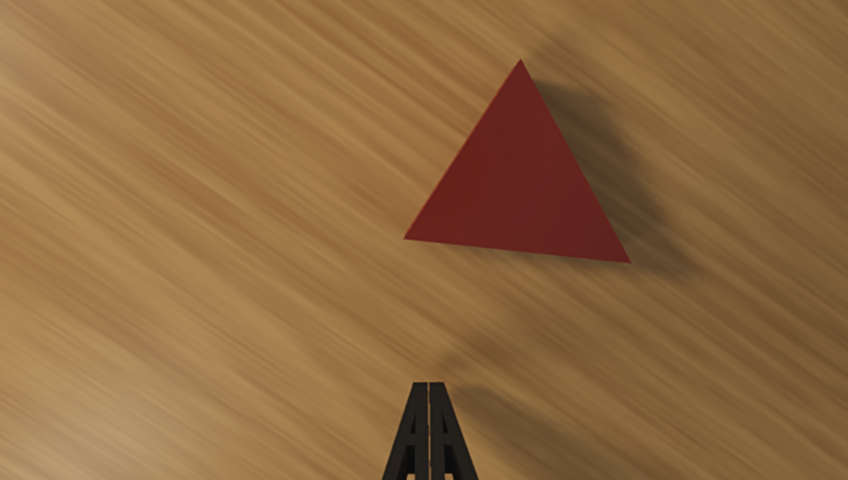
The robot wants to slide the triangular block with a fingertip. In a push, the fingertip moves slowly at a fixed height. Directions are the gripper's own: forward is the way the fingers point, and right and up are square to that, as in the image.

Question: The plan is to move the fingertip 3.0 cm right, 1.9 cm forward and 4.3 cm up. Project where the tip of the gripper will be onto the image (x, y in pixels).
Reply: (549, 198)

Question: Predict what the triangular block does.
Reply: It slides, and turns counterclockwise by about 25° (seen from above).
